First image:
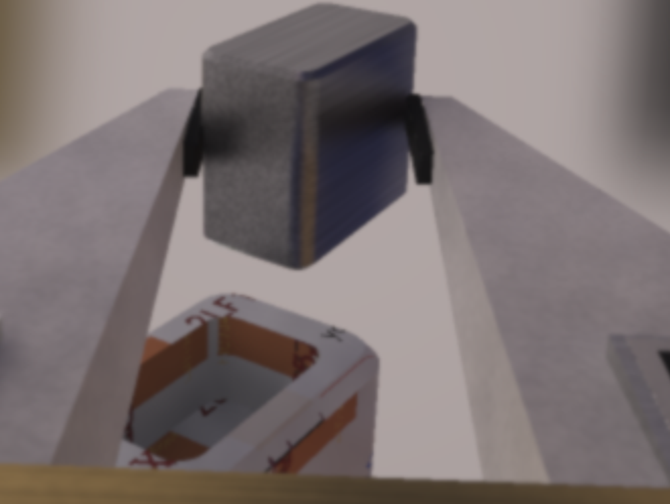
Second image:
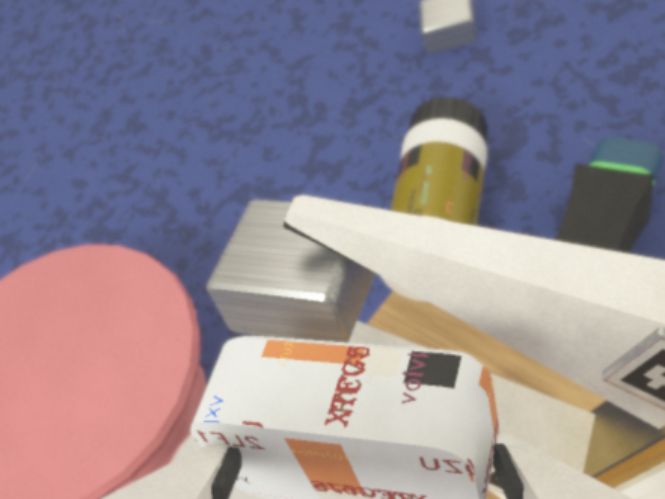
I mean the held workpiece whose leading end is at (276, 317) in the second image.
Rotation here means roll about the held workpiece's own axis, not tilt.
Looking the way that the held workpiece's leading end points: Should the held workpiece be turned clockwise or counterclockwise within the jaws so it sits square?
counterclockwise
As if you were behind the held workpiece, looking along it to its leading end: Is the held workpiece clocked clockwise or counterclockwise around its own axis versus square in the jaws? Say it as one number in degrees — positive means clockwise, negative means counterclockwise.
31
